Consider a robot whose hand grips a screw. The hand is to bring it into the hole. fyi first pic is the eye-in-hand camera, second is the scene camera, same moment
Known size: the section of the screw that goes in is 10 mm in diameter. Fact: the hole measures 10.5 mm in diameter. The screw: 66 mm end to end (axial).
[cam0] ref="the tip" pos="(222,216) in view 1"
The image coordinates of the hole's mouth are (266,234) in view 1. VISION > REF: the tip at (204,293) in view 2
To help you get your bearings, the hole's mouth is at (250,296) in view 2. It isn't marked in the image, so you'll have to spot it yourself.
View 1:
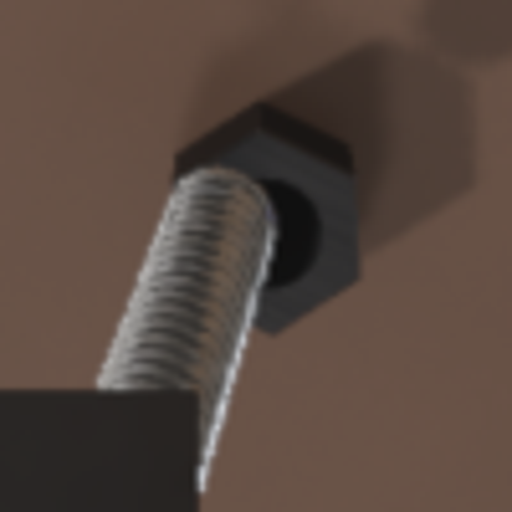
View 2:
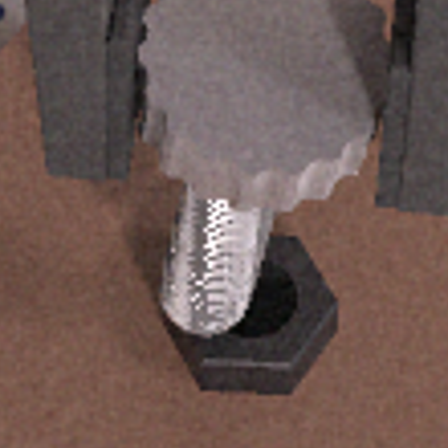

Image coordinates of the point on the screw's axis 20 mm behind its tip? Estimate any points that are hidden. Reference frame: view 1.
(173,361)

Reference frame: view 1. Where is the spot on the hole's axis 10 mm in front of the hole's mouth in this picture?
(270,292)

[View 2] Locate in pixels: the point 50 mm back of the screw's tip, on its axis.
(250,119)

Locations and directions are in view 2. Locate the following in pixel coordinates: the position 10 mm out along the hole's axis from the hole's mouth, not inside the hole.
(253,247)

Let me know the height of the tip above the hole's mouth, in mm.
6 mm

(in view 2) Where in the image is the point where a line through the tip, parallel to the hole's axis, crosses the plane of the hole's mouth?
(203,324)

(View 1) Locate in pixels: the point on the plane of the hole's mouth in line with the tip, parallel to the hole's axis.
(222,182)

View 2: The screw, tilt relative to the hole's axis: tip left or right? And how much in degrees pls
Left, 5 degrees

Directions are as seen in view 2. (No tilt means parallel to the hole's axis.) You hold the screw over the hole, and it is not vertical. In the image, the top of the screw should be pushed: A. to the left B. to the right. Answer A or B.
A

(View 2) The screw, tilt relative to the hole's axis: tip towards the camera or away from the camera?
Away

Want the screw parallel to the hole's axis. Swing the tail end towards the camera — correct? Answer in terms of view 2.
No

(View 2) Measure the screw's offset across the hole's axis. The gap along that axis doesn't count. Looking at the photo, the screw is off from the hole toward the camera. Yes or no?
Yes

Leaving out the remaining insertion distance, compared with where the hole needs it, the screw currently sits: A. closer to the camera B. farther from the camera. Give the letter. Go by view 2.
A

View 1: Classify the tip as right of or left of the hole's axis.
Left

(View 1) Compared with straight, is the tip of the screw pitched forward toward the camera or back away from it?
The tip is pitched forward toward the camera.

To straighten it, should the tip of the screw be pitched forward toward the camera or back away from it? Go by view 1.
The tip should be pitched back away from the camera.
